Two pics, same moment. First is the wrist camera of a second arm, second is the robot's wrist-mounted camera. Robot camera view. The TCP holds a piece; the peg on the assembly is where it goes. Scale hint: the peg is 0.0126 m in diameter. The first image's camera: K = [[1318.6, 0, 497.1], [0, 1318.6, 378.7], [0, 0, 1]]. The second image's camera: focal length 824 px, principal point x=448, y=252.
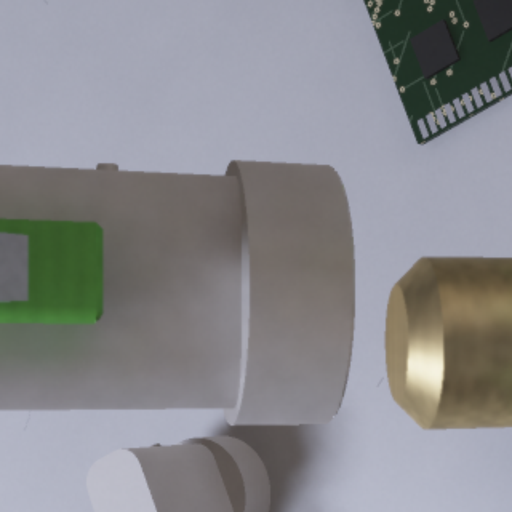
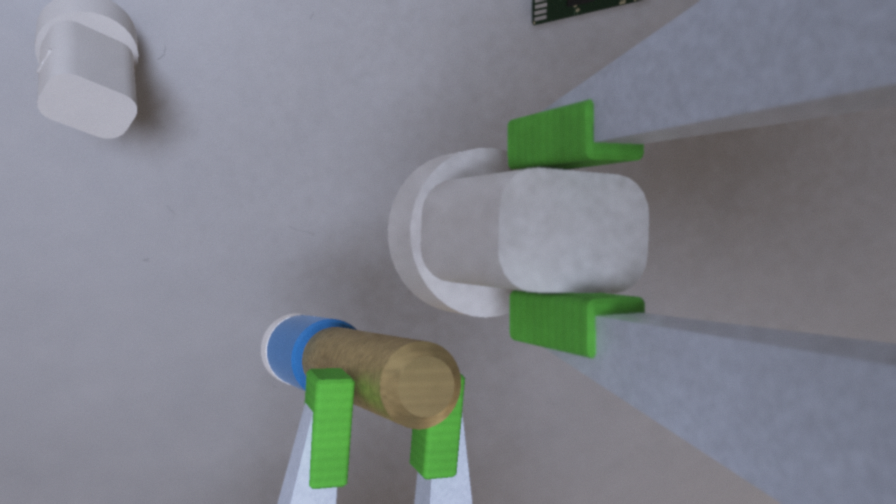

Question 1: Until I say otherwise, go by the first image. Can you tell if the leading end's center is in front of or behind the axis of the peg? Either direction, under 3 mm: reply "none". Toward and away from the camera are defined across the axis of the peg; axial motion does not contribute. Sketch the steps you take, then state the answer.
The first image: leading end at x=327, y=295, peg at x=396, y=343
The second image: leading end at x=461, y=232, peg at x=426, y=386
Let g be the gap along the axis, d the offset away from the first image's camera, and s the offset downward in the first image
s ≈ -3.8 mm
In the first image it looks 6.0 mm out along the axis: 0.98 g + 0.2 d = 6.0
In the second image it looks -22.2 mm across the axis (down is positive): -0.96 d + 0.27 s = -22.2
Solving: g = 1.6 mm, d = 22.1 mm
Answer: Behind
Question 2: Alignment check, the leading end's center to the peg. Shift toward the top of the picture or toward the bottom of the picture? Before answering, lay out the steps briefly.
Leading end at x=327, y=295, peg at x=396, y=343
Gap along the axis ≈ 1.7 mm
Pushed straight on, it lands at x=346, y=295
Its miss has a component of 47.9 px toward the top of the picture
Scale that way ≈ 12.46 px/mm
Offset = 47.9 / 12.46 = 3.8 mm
Answer: Down
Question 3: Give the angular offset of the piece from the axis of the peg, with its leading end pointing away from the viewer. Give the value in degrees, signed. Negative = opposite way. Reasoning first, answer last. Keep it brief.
If it were straight, the piece would be seen about 81° from end-on
It's seen about 78° from end-on
Its tail end leans 81 - 78 = 3° toward the viewer, so its leading end points away from the viewer
Answer: 3
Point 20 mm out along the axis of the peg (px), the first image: x=108, y=346
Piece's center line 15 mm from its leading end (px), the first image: x=151, y=291
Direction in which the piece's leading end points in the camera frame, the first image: [0.95, 0.00, 0.32]
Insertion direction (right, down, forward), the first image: [0.96, -0.02, 0.27]
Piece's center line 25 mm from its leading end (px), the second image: x=555, y=232
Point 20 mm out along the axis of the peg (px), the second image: x=490, y=405
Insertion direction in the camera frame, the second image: [-0.41, 0.04, 0.91]
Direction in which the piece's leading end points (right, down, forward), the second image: [-0.42, -0.02, 0.91]
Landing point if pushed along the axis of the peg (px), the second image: x=456, y=233
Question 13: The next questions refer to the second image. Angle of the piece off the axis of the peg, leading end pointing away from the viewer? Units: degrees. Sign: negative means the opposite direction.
-1
